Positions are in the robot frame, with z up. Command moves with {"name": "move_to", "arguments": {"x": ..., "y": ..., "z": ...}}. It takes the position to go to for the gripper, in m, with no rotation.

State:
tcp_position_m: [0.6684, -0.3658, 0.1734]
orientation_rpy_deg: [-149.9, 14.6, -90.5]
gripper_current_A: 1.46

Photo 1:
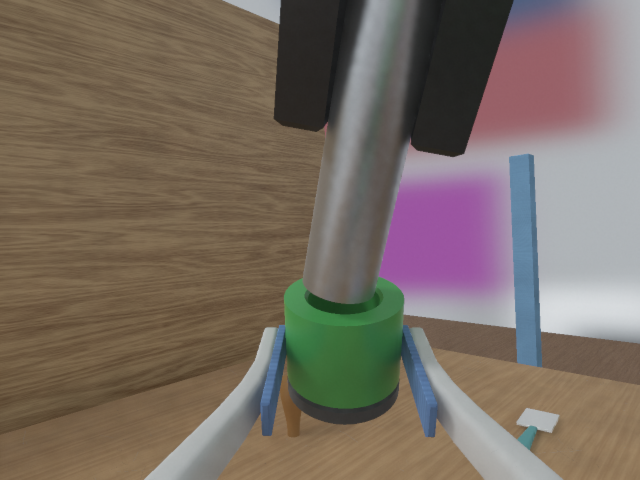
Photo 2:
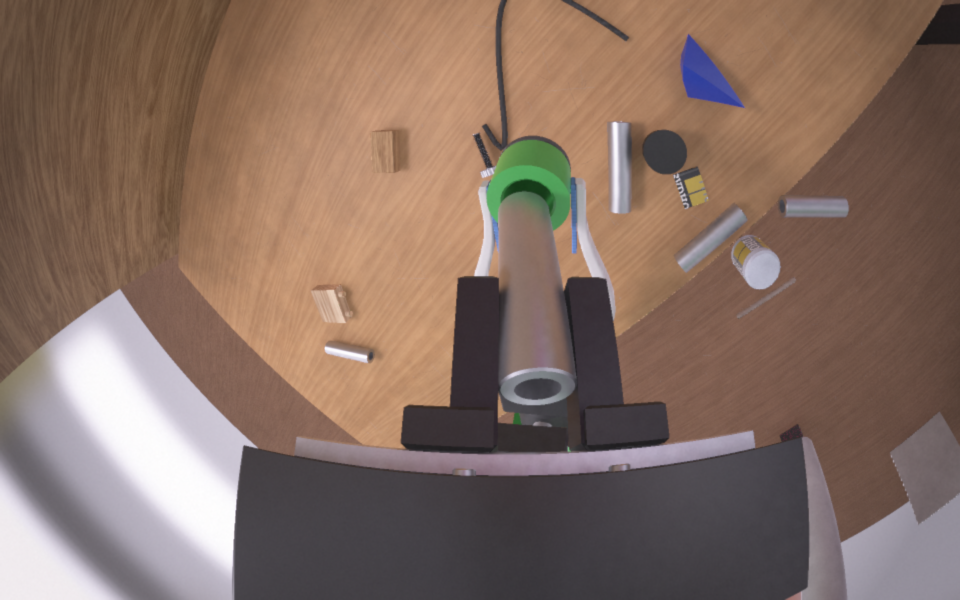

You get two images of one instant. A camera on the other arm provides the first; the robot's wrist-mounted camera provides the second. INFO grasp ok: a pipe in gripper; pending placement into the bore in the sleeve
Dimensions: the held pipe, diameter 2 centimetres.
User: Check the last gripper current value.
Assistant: 1.46 A
